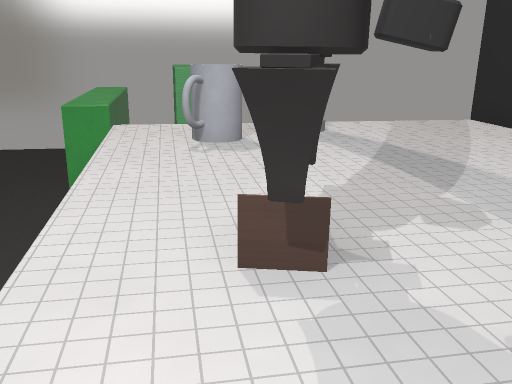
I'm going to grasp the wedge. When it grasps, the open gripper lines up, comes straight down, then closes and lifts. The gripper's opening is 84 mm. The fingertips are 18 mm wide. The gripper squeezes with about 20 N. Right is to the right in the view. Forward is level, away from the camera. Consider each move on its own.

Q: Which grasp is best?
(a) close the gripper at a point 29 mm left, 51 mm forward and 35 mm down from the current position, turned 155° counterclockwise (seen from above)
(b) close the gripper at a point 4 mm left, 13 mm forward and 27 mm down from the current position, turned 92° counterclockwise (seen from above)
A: (b)
